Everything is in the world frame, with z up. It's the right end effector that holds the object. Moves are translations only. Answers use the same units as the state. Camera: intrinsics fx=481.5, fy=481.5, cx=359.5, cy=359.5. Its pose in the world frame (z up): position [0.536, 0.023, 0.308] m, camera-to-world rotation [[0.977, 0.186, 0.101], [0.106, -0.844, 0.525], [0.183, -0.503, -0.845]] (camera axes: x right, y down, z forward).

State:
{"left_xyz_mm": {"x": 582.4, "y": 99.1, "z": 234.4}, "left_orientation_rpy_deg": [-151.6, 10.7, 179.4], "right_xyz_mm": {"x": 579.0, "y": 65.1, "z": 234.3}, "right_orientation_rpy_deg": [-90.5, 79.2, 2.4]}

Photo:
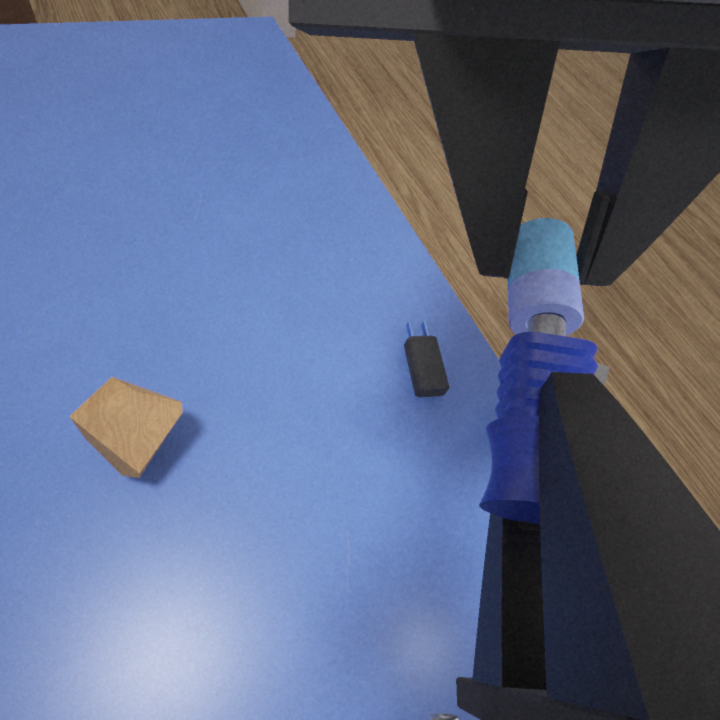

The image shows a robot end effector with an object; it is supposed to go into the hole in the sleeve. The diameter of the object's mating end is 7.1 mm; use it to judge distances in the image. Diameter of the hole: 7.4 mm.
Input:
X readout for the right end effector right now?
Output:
579.0
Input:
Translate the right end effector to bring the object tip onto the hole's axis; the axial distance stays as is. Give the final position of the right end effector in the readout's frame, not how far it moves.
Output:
{"x": 580.8, "y": 65.3, "z": 230.9}
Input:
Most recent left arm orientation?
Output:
[-151.6, 10.7, 179.4]
